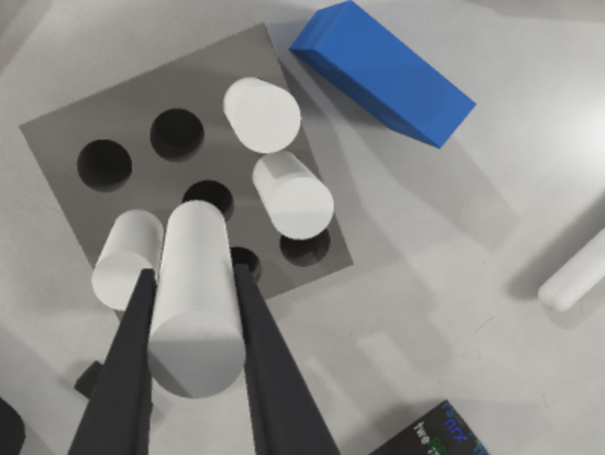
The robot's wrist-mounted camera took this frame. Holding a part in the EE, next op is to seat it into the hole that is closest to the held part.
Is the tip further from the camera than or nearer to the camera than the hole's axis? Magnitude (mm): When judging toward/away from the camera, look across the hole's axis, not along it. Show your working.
Tip at [196, 227], hole at [207, 205]
Gap along the axis ≈ 23.6 mm
Pushed straight in, it lands at [195, 207]
Its miss has a component of 1.1 px further from the camera
Scale that way ≈ 2.43 px/mm
Offset = 1.1 / 2.43 = 0.5 mm
Final answer: 0.5 mm further
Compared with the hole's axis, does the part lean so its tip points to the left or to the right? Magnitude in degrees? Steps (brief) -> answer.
Tip at [196, 227]
50 mm back along its center line: [196, 292]
If it were straight, that would be at [199, 291]
The difference has a component of 2.8 px to the left
At about 3.9 px/mm, that's 2.8 / 3.9 = 0.7 mm
Its tail end leans asin(0.7 / 50) = 1° that way, so its tip points to the right
Final answer: 1° right
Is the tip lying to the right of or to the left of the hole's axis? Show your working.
Tip at [196, 227], hole at [207, 205]
Gap along the axis ≈ 23.6 mm
Pushed straight in, it lands at [195, 207]
Its miss has a component of 12.1 px to the left
Scale that way ≈ 2.54 px/mm
Offset = 12.1 / 2.54 = 4.8 mm
Final answer: Left
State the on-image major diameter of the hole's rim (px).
53
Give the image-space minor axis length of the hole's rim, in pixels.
50
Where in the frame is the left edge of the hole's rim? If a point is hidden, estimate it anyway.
[181, 207]
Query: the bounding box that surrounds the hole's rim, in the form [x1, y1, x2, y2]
[181, 180, 234, 230]
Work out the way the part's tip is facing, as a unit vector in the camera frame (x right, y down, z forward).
[-0.05, -0.24, 0.97]
